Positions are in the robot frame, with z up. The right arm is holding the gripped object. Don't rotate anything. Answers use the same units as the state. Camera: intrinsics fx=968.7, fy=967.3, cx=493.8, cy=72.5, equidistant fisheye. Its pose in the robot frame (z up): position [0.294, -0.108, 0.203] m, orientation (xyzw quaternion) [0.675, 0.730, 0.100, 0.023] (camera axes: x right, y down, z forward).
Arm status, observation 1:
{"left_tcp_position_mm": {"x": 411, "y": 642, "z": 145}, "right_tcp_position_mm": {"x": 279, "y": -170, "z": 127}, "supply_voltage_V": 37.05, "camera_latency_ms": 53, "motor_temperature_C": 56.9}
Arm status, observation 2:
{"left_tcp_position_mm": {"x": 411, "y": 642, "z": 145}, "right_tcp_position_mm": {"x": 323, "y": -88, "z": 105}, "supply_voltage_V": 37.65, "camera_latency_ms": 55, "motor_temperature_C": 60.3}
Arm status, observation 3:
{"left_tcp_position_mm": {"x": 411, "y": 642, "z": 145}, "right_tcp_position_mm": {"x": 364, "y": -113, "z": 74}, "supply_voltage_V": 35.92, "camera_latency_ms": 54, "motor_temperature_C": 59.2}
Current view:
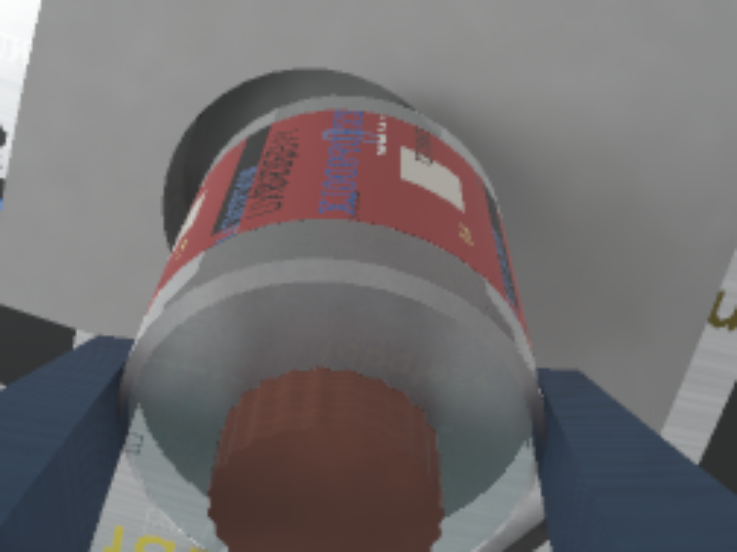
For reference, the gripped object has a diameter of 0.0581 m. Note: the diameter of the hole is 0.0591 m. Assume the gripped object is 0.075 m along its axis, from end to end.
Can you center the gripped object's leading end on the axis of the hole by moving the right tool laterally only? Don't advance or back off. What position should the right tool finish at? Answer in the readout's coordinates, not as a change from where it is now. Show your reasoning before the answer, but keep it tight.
Now at {"x": 364, "y": -113, "z": 74}
Move by {"x": -1, "y": -7, "z": 0}
x: 364 - 1 = 363
y: -113 - 7 = -120
z: 74 + 0 = 74
Answer: {"x": 363, "y": -120, "z": 74}
